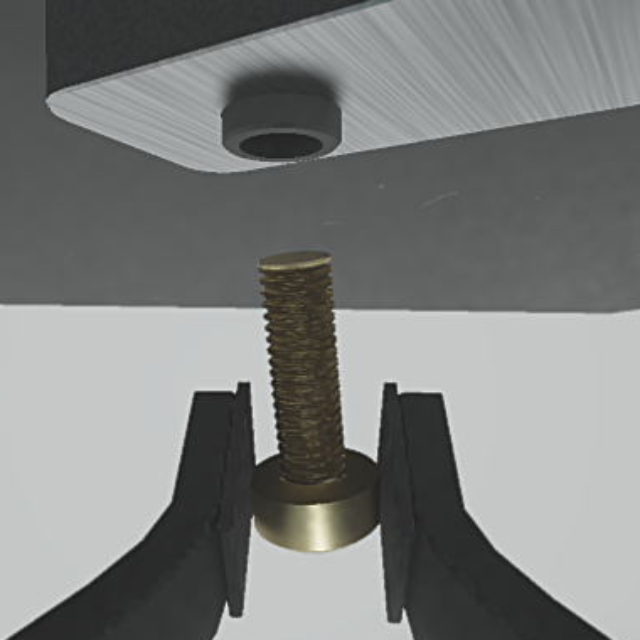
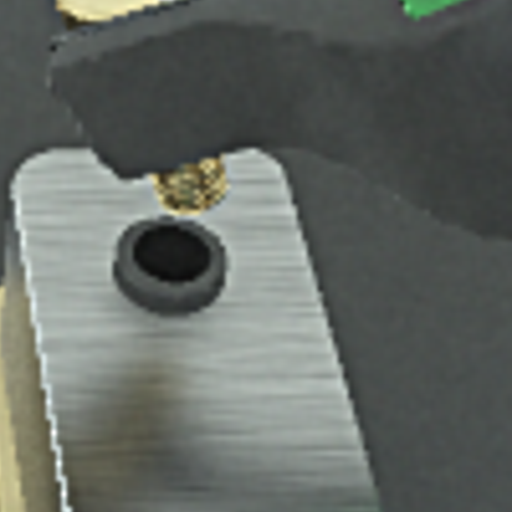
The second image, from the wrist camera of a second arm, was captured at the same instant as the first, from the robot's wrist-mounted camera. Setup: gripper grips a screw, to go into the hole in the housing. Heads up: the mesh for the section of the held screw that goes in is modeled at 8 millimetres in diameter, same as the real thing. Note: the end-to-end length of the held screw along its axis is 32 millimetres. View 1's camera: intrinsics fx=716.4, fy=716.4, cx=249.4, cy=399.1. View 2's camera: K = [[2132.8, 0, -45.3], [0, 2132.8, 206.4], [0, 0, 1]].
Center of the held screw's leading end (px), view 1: (293,257)
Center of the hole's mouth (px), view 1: (281,146)
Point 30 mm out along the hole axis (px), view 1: (279,429)
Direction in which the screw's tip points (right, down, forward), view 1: [-0.11, -0.93, -0.34]
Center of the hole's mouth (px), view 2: (172,253)
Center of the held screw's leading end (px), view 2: (192,191)
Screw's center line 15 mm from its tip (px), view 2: (163,89)
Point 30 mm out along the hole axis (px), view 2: (206,52)
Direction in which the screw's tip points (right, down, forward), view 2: [0.28, 0.70, 0.66]
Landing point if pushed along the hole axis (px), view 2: (179,266)
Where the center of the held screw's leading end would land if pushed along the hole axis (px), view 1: (294,142)
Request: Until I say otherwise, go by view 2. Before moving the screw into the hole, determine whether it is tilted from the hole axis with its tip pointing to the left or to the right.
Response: Right
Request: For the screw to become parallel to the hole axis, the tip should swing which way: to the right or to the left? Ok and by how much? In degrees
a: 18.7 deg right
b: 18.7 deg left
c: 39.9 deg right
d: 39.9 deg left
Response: b
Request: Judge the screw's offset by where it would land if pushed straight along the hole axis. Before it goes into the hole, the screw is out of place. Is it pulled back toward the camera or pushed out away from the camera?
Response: Pulled back
